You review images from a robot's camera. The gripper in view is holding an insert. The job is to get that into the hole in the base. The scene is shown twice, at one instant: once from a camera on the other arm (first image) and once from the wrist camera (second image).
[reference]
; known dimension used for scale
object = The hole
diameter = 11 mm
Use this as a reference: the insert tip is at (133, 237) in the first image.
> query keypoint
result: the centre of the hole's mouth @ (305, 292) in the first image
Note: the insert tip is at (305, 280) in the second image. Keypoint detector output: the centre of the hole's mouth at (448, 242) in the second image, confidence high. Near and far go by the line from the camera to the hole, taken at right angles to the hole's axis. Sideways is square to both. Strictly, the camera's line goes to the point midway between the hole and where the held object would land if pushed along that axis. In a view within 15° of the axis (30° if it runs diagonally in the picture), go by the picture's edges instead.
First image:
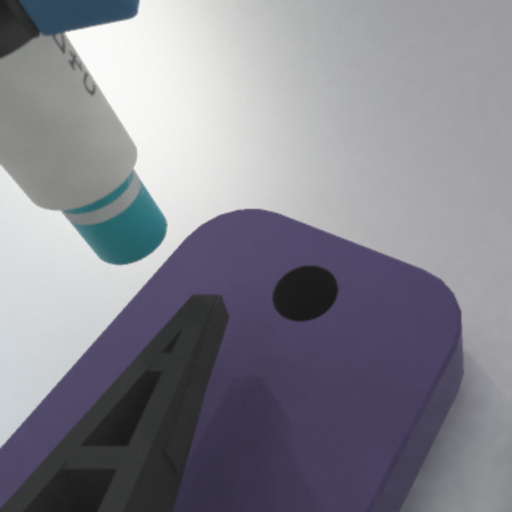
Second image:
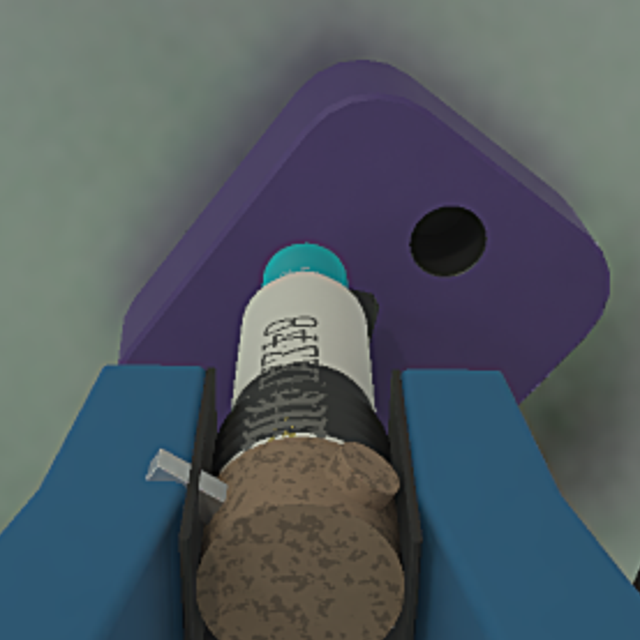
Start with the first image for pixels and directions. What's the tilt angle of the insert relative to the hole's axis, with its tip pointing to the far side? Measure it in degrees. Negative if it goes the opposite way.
-4
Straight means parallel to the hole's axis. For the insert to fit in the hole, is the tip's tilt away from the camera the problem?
No
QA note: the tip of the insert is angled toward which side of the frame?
Right
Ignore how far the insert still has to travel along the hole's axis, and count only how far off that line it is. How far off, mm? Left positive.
19.6 mm
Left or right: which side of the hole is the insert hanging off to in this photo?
left
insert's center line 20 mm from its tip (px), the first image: (64, 143)
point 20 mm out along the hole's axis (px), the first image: (280, 222)
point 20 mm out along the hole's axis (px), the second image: (475, 304)
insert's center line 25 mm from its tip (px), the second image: (303, 369)
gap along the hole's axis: 18.7 mm
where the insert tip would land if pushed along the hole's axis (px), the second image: (295, 223)
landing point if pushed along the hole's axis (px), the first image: (173, 301)
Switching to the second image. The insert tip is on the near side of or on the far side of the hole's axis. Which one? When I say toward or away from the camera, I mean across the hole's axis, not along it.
near side
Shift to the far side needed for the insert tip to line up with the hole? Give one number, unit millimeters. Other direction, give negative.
9.7
